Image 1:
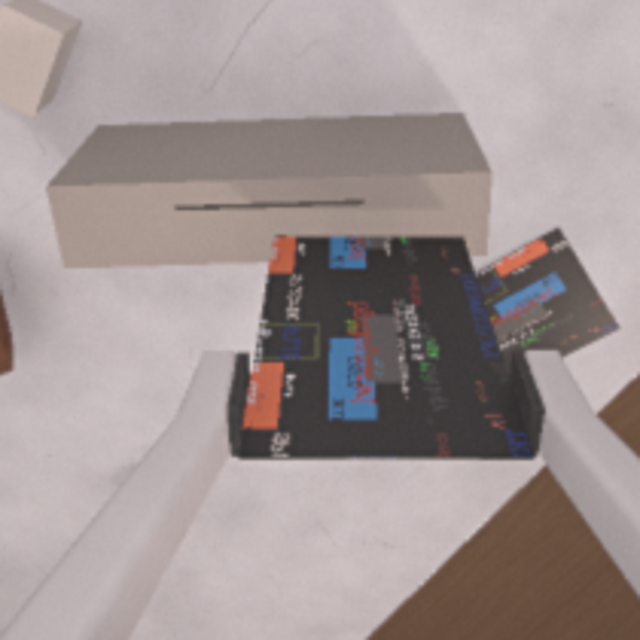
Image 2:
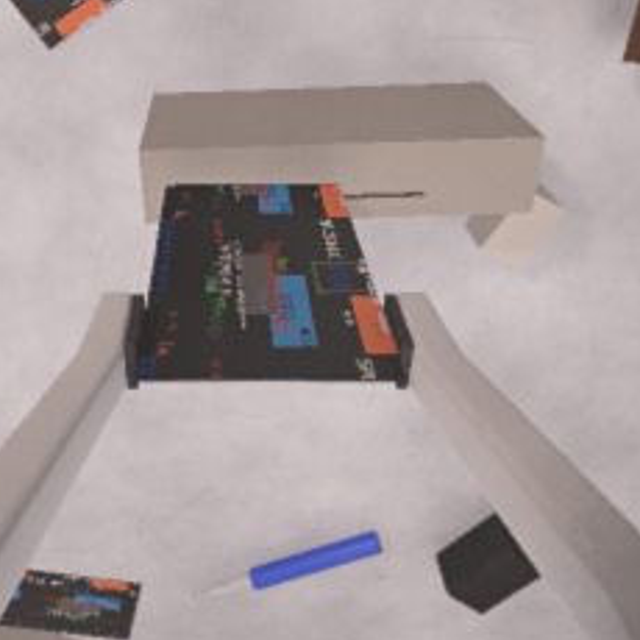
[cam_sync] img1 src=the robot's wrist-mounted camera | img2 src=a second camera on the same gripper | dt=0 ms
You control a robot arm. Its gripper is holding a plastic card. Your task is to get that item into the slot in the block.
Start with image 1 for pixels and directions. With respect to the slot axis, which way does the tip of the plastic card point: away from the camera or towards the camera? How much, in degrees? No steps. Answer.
0°

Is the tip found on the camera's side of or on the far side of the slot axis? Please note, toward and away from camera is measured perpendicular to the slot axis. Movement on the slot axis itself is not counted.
far side

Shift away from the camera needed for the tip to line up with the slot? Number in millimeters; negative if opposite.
-5.7

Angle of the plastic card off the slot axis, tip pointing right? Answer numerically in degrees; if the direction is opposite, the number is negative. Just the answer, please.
0

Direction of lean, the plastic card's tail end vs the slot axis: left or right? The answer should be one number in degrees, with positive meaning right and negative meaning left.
0

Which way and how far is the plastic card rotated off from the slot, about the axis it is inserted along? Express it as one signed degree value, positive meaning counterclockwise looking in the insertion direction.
-2°

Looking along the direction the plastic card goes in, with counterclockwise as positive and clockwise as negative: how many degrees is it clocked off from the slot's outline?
-2°
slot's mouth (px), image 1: [269, 205]
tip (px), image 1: [368, 236]
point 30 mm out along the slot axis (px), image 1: [259, 256]
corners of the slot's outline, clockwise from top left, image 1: [176, 205], [361, 199], [361, 204], [177, 210]
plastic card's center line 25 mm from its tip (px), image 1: [372, 282]
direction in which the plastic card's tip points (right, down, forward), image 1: [0.00, -0.44, 0.90]
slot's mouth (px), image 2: [339, 196]
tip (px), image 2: [252, 185]
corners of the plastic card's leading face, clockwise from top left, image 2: [170, 184], [334, 183], [334, 186], [170, 186]
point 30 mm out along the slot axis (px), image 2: [355, 247]
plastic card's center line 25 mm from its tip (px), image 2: [256, 225]
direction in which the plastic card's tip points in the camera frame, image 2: [0.00, -0.43, 0.90]
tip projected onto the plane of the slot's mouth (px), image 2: [251, 177]
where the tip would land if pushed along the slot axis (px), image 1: [367, 227]
